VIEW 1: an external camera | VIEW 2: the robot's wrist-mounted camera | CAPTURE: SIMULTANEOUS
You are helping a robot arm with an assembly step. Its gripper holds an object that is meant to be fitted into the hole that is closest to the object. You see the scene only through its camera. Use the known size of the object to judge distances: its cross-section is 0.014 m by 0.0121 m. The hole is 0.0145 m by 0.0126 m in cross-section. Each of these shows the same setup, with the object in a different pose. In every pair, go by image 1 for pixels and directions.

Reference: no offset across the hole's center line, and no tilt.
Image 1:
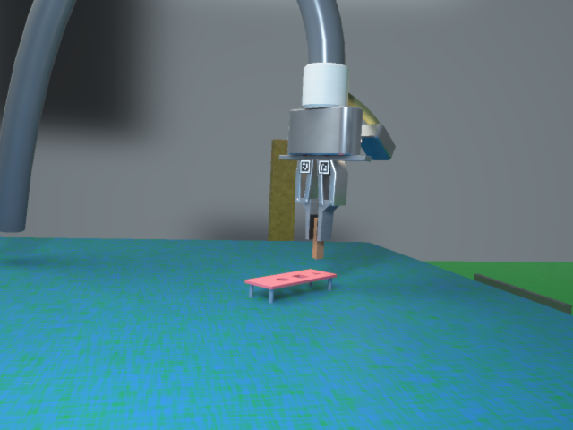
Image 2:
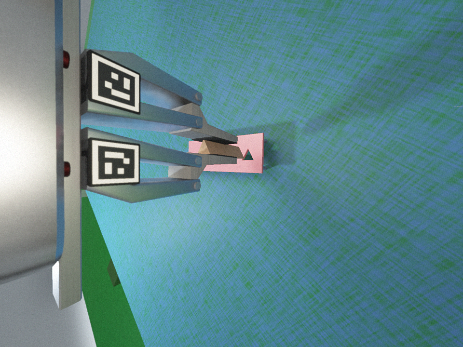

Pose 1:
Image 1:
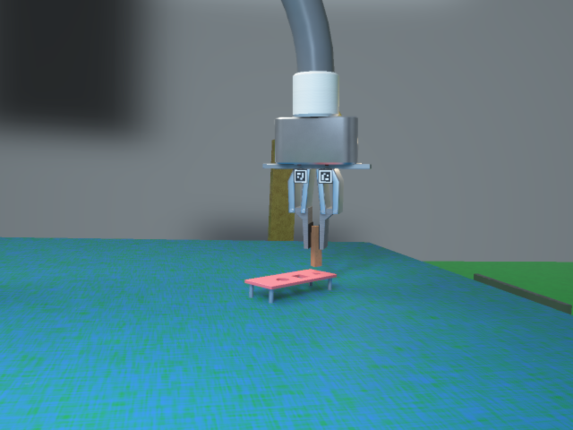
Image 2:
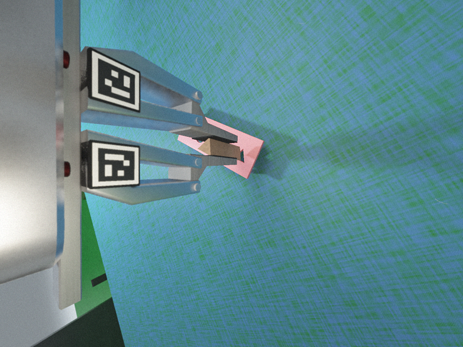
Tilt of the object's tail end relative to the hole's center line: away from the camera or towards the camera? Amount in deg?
Away, 2°

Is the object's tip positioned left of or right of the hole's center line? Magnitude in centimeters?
Left, 0.15 cm
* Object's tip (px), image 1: (315, 266)

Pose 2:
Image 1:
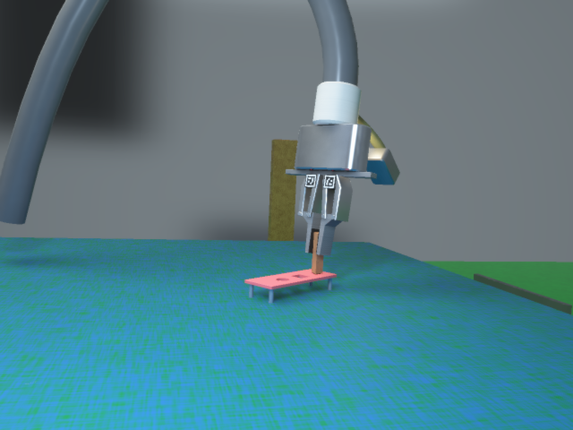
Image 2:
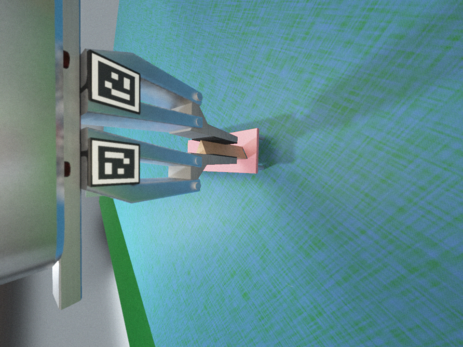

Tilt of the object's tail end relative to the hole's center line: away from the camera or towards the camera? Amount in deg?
0°

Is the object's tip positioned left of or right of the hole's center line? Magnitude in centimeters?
Left, 0.01 cm
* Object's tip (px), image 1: (316, 272)
